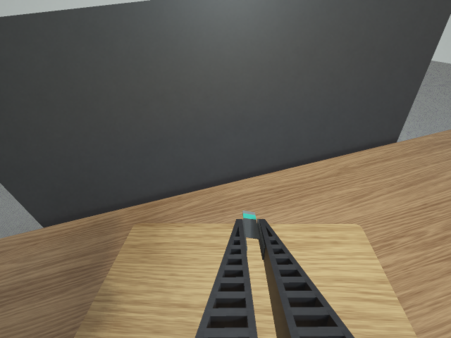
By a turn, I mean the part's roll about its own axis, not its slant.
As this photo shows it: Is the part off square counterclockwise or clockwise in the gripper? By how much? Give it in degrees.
Clockwise, 11.8°
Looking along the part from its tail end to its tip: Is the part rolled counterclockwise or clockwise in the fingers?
Clockwise
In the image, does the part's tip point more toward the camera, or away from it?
Away
